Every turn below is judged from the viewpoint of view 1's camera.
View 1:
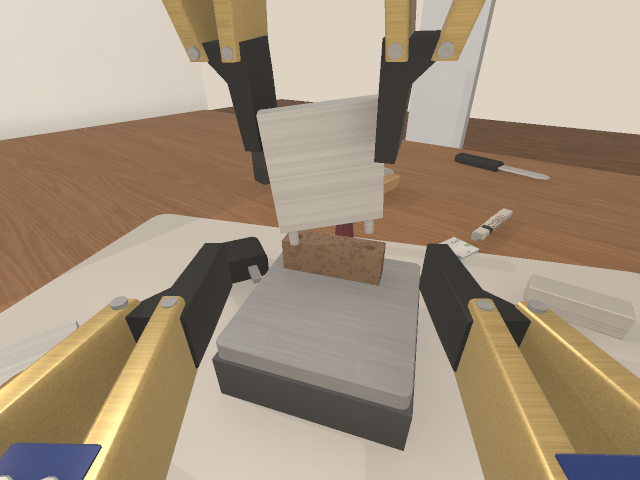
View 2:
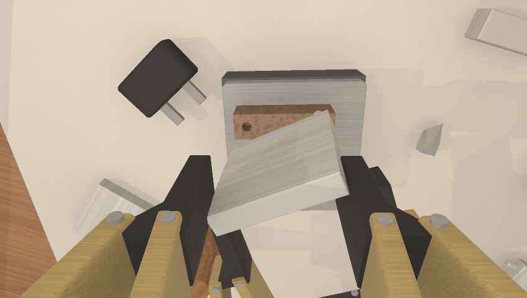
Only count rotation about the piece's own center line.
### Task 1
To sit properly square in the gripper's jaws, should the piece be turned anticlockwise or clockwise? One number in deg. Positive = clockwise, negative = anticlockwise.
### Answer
25
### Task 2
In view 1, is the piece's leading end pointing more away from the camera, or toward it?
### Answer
Away
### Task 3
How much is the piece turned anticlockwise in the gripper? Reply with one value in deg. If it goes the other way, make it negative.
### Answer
25
